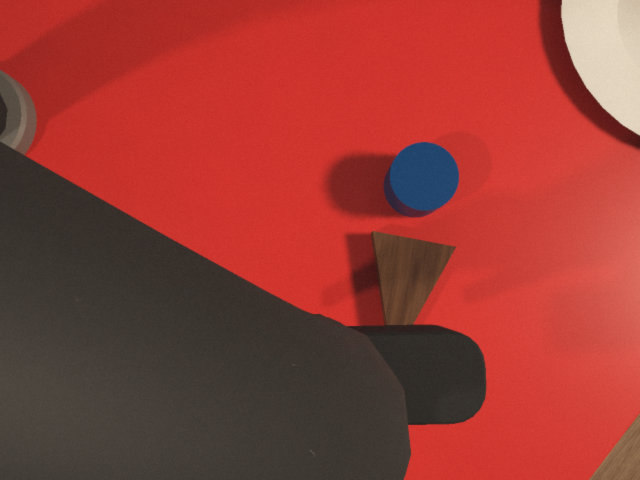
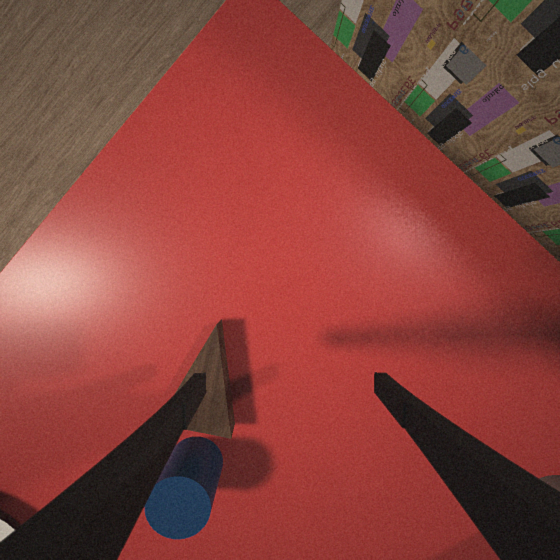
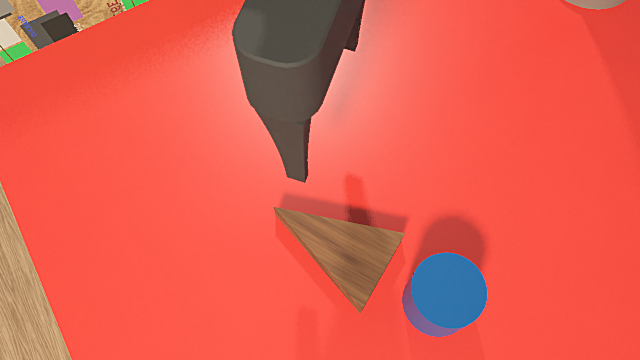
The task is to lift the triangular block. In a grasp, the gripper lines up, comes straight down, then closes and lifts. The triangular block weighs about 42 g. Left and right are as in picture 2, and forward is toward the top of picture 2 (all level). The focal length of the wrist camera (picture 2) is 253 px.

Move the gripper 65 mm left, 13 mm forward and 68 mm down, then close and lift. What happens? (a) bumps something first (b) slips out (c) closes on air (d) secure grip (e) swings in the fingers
d
